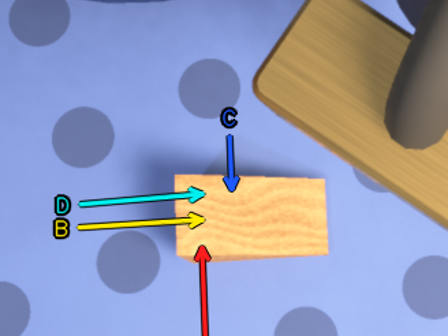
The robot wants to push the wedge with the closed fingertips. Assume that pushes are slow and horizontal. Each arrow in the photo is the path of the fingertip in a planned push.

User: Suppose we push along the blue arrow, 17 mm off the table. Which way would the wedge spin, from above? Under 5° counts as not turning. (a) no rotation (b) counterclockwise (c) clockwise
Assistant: a
